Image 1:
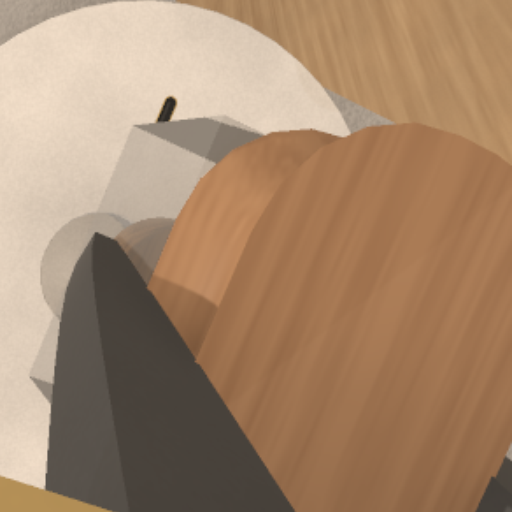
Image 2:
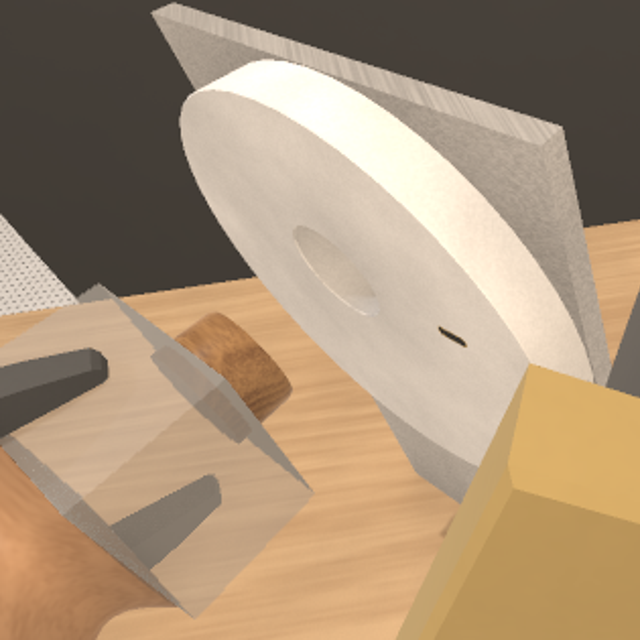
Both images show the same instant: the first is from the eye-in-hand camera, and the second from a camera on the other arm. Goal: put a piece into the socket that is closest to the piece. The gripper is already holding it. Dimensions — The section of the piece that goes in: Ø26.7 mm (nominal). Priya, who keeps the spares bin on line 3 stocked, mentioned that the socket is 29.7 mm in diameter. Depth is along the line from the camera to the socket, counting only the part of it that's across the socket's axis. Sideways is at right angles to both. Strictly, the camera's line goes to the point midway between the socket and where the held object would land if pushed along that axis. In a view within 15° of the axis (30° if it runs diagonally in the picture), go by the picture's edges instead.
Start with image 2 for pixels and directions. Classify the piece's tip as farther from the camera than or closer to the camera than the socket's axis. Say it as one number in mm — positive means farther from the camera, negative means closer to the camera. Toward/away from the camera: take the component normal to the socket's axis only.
-2.6
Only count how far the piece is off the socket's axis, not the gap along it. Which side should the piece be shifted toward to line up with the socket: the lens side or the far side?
the far side
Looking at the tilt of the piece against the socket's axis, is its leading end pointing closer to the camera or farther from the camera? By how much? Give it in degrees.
0.0 deg
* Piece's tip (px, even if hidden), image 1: (153, 281)
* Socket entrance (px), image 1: (99, 272)
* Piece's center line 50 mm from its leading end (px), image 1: (344, 362)
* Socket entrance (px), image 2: (335, 272)
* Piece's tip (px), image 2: (252, 352)
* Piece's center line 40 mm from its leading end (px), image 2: (64, 509)
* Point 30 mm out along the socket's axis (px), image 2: (227, 361)
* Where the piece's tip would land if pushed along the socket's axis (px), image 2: (343, 276)
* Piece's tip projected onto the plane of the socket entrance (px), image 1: (104, 260)
